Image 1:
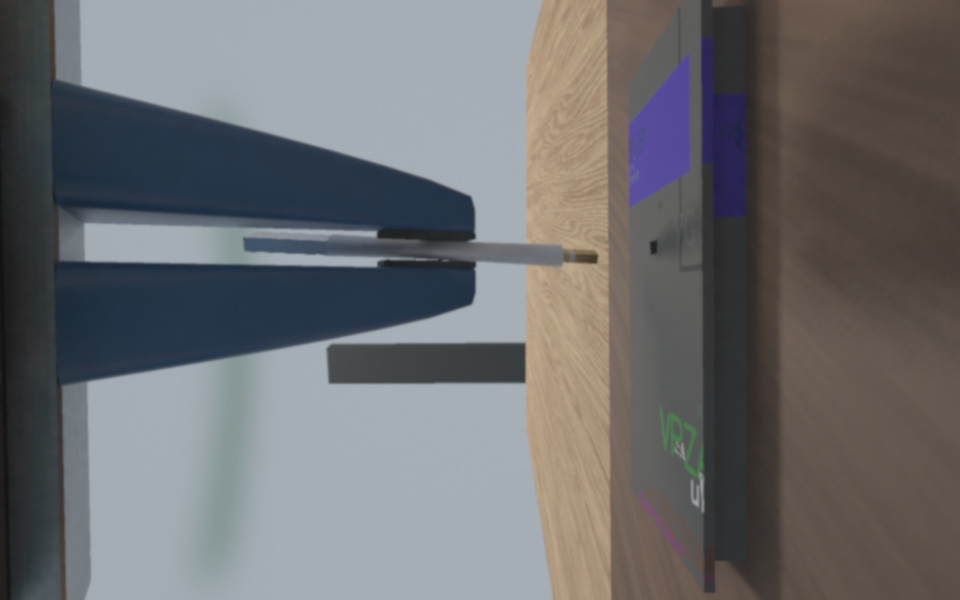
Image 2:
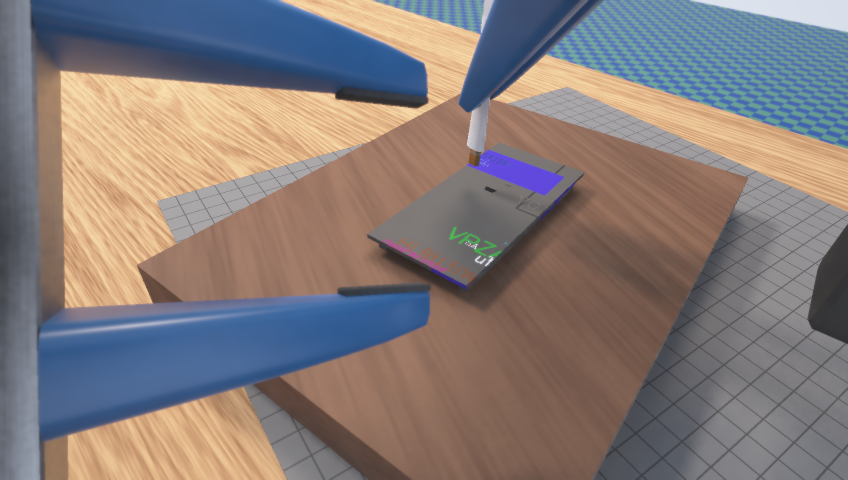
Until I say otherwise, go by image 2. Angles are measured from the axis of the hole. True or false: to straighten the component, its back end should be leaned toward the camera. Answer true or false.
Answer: true
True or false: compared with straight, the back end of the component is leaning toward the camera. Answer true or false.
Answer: false
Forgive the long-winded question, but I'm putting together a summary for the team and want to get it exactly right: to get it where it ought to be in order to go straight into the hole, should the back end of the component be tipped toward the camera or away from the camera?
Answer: Toward
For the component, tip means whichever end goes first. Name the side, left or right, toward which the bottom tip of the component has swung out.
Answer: left
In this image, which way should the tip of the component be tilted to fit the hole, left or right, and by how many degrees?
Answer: Right, 2 degrees
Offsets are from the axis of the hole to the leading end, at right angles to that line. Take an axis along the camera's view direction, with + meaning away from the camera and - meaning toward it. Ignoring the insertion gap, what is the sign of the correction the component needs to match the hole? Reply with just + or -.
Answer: -
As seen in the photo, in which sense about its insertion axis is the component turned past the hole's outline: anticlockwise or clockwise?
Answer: clockwise
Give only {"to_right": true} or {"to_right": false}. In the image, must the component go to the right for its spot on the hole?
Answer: {"to_right": true}
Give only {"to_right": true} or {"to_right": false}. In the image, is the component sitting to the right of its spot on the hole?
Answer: {"to_right": false}
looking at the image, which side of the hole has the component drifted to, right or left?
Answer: left
